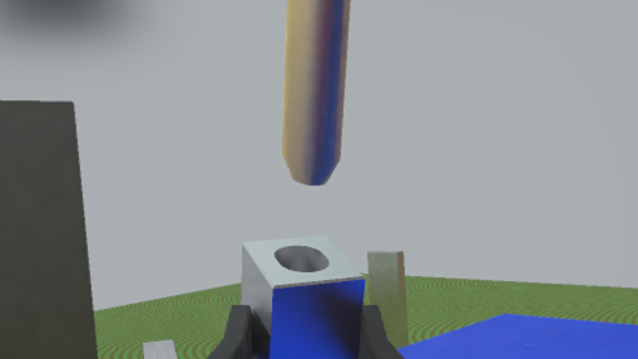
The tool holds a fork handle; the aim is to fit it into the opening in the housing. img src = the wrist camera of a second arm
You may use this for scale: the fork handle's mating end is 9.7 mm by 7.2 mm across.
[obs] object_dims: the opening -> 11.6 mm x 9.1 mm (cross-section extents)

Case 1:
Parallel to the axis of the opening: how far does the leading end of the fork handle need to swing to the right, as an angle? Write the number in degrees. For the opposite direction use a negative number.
-1
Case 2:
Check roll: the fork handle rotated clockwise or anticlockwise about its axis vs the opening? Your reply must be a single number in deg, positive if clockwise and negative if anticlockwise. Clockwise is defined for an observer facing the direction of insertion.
-26
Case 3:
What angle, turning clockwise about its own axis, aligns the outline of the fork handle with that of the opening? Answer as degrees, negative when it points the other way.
26
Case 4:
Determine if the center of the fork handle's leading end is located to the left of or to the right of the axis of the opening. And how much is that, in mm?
1 mm right
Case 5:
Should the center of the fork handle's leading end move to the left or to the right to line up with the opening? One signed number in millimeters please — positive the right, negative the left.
-1
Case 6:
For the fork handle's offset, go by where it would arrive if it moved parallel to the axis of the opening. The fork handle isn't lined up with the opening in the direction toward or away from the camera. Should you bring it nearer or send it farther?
Farther
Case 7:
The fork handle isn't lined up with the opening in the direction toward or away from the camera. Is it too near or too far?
Too near
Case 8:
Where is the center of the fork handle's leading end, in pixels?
(309, 180)
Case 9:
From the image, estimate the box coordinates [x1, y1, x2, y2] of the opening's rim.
[274, 245, 329, 272]
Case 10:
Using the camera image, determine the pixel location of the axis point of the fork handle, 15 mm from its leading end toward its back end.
(314, 83)
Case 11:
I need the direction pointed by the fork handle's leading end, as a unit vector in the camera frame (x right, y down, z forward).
[-0.04, 0.91, 0.40]
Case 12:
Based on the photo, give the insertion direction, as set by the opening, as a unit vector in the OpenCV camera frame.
[-0.05, 0.91, 0.40]
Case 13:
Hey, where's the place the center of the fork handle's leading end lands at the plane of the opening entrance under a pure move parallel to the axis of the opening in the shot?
(303, 287)
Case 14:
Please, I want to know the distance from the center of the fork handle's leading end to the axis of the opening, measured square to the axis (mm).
11
